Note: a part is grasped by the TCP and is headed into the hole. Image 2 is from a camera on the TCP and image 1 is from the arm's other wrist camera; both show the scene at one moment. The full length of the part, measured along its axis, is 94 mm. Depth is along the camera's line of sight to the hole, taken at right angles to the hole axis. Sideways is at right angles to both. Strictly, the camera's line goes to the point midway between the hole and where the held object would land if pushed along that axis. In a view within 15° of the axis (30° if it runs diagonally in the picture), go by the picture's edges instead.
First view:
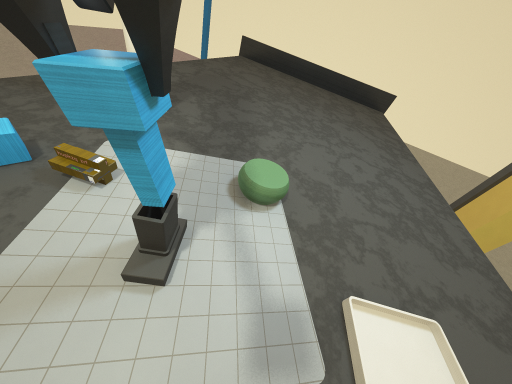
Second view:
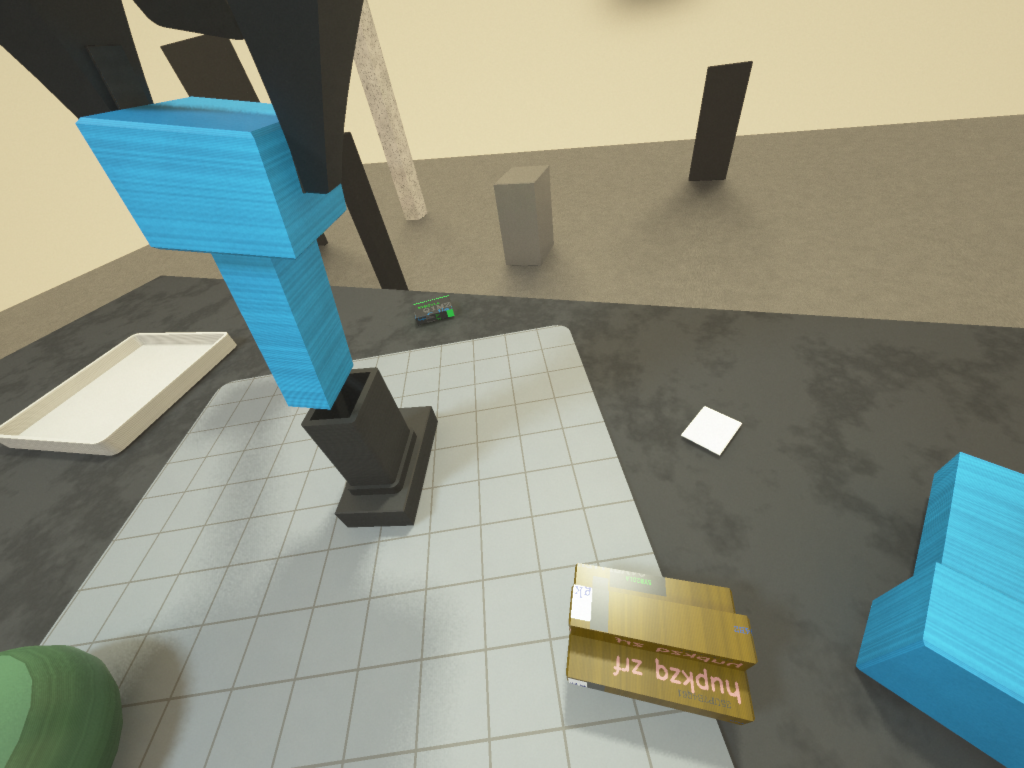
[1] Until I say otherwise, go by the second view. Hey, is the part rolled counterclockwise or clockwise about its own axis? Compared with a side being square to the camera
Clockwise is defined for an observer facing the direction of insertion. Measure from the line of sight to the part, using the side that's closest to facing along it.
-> Clockwise
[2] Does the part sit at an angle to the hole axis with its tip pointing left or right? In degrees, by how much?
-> Left, 9°
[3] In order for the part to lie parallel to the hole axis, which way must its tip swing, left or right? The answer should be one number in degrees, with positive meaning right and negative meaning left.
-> 9
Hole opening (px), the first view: x=156, y=204
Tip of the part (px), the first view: x=160, y=194
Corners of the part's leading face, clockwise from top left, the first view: x=157, y=183, x=175, y=184, x=163, y=207, x=142, y=205
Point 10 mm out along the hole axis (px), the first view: x=155, y=196
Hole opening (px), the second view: x=341, y=394
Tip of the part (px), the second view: x=323, y=384
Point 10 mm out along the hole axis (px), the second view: x=331, y=378
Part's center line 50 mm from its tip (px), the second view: x=280, y=274
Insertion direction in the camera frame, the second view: [0.14, 0.72, 0.68]
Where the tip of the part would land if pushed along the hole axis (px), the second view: x=333, y=400
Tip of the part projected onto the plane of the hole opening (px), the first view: x=161, y=202
